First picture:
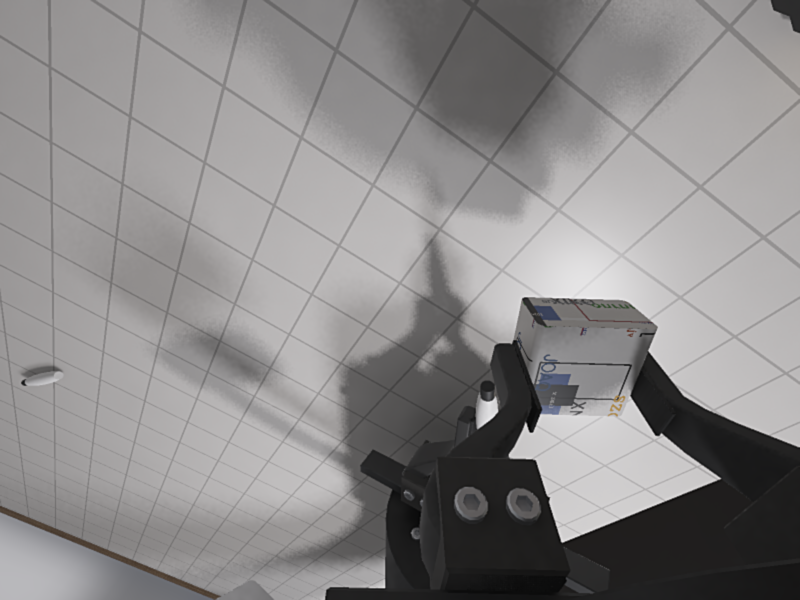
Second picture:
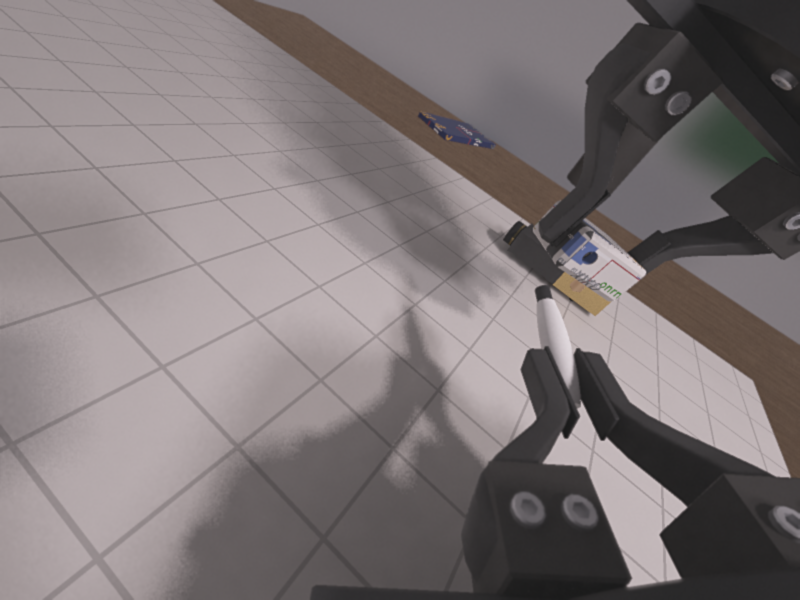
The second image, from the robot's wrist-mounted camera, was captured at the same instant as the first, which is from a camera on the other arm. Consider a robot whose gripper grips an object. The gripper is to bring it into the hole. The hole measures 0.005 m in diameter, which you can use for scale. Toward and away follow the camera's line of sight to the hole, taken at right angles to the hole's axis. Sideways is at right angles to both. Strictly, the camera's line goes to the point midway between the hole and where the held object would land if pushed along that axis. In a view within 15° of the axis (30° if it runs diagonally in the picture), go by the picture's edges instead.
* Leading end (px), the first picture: (487, 386)
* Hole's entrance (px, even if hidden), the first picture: (534, 401)
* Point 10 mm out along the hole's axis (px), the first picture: (527, 427)
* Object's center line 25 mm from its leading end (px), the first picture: (486, 421)
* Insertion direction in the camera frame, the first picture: [0.03, -0.89, -0.46]
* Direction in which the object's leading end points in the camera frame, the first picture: [-0.15, -0.70, -0.70]
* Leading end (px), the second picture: (542, 289)
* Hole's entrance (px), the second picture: (590, 258)
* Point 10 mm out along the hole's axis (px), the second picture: (603, 274)
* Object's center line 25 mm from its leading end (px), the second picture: (559, 361)
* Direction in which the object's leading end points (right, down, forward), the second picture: [0.03, -0.82, 0.57]
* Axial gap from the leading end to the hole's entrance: 7.3 mm
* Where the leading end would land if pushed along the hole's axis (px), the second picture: (535, 277)
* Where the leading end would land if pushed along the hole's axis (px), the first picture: (490, 368)
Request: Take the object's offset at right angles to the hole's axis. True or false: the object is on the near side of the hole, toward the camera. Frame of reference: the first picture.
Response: False
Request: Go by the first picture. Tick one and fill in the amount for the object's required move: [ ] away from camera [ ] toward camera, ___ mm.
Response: Toward camera, 10.2 mm
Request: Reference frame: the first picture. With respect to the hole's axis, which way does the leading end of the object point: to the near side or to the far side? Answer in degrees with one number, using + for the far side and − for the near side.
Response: -20
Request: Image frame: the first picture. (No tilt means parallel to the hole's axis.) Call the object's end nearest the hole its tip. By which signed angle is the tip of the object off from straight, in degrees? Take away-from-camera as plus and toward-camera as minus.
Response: -20°
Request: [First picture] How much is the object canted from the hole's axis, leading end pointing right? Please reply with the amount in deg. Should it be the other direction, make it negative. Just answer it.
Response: -3
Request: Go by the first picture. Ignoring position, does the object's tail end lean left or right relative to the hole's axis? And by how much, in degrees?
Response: Right, 3°
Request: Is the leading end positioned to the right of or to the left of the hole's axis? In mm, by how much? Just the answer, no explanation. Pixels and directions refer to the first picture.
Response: Left, 14.3 mm
